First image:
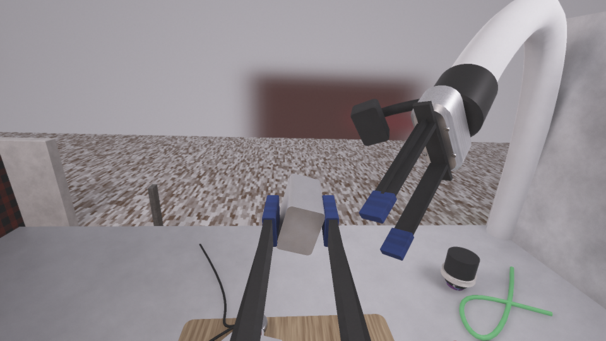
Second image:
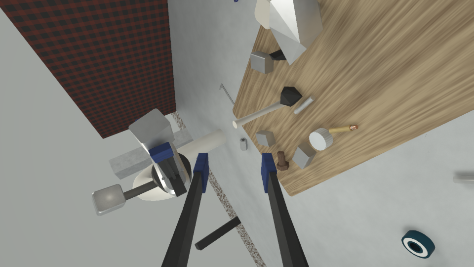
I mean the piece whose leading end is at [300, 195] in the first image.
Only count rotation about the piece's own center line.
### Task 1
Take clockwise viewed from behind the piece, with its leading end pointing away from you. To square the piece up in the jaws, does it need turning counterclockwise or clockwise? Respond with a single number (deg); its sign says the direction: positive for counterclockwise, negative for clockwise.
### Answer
15.7
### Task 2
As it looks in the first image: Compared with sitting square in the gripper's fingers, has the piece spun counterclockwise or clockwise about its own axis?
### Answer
Clockwise
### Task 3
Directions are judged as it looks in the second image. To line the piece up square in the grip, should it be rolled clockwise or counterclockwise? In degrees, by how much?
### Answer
Clockwise, 15.7°
